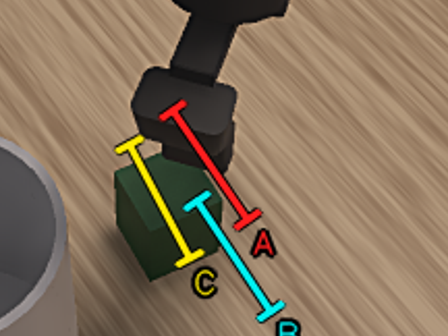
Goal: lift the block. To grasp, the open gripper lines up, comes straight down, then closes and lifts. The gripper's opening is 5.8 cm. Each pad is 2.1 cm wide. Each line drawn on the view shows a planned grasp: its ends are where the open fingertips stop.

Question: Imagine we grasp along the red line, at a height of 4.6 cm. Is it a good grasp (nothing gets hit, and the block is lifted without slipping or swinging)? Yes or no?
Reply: No
